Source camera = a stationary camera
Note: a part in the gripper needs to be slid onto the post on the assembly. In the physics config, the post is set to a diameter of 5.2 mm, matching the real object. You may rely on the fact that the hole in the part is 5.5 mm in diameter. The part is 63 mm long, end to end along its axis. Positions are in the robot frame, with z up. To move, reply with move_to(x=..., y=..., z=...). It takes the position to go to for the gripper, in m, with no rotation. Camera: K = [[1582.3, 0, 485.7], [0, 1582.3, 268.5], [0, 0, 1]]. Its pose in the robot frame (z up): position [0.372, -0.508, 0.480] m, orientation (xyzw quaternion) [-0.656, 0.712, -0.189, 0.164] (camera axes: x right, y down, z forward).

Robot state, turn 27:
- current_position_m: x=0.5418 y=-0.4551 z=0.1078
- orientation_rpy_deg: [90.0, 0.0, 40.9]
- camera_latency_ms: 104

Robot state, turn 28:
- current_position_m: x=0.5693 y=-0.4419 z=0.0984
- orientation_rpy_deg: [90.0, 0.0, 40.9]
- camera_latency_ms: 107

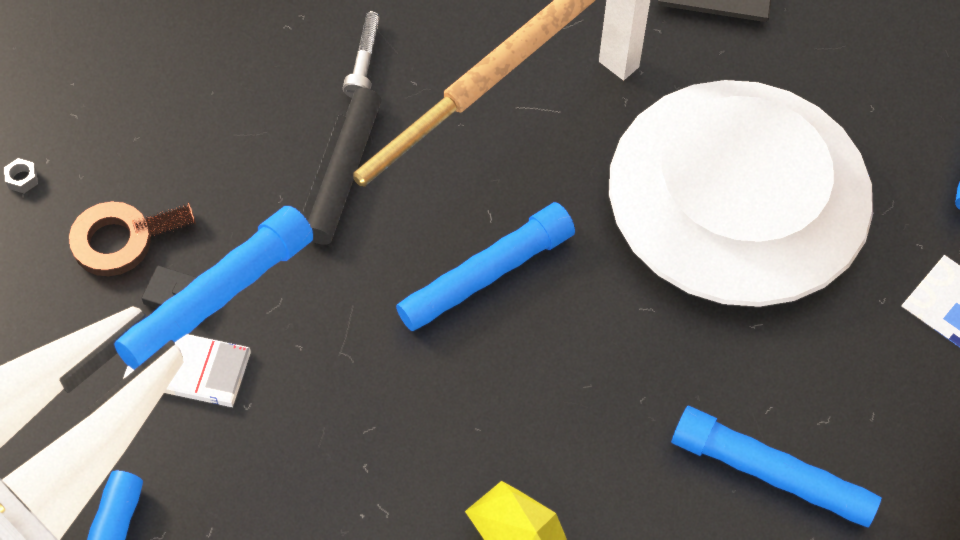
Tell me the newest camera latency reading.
107 ms
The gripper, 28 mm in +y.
move_to(x=0.5693, y=-0.4139, z=0.0984)
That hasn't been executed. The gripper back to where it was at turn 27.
move_to(x=0.5418, y=-0.4551, z=0.1078)
